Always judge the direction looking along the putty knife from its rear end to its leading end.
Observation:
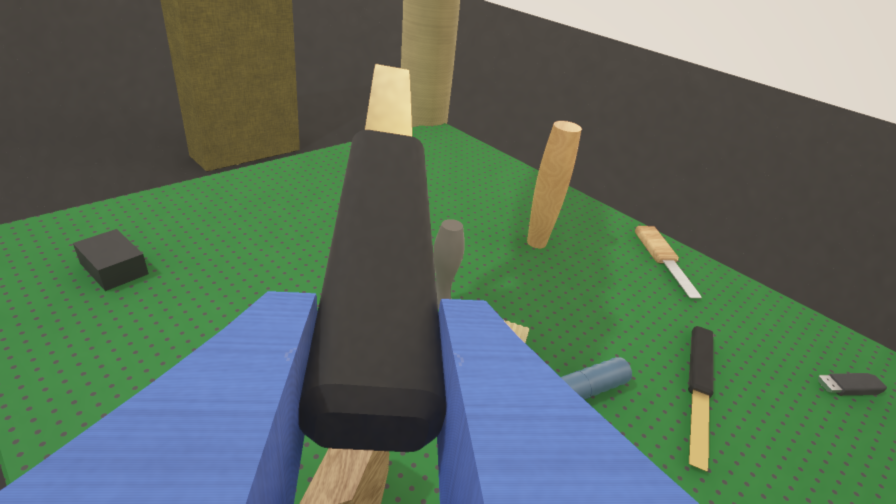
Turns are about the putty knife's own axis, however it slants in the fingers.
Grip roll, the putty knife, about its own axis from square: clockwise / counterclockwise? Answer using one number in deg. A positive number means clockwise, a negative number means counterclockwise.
4
